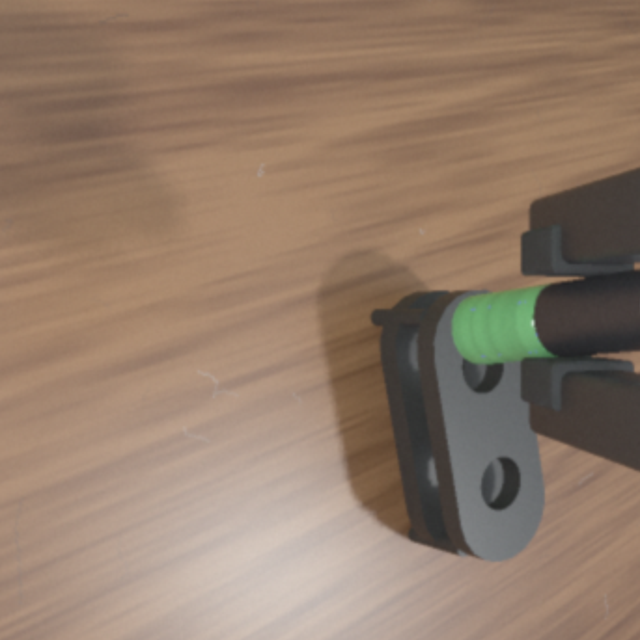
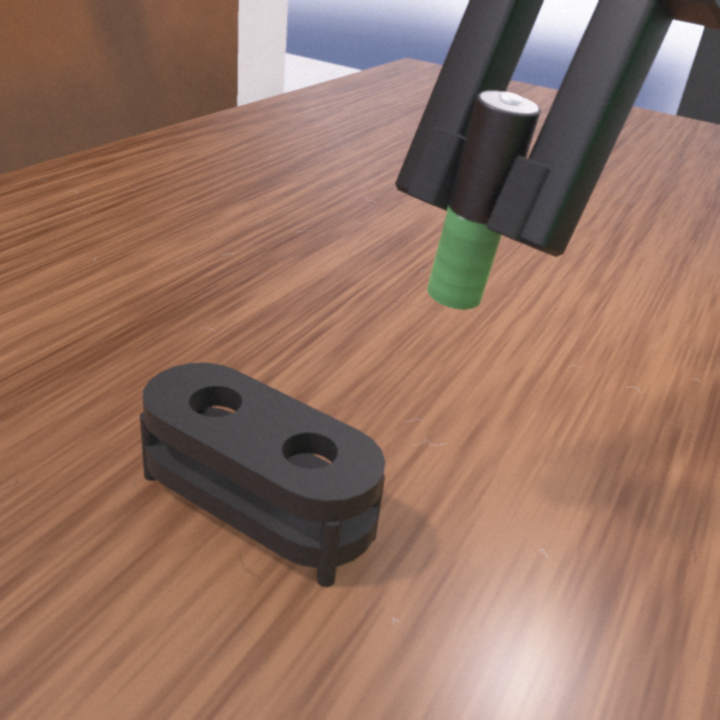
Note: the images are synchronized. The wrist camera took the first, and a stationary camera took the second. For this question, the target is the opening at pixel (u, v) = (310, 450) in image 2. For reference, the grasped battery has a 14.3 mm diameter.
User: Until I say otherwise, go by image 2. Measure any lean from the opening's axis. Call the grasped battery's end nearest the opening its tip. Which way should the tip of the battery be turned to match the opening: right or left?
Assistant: Right
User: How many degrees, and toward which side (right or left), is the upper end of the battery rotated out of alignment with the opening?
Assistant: 5° to the right
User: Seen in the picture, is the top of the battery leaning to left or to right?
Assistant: right
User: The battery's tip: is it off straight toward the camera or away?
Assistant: Away, by 3°.
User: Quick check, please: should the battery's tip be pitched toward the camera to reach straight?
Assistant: Yes
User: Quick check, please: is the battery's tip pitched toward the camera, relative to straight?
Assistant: No
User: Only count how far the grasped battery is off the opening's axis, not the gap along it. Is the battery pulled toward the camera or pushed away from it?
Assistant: pushed
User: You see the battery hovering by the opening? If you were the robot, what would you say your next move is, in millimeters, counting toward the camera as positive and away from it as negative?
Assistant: +21.1 mm
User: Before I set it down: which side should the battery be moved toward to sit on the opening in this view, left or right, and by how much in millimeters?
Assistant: Left, 31.4 millimeters
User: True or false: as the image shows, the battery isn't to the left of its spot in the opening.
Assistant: True
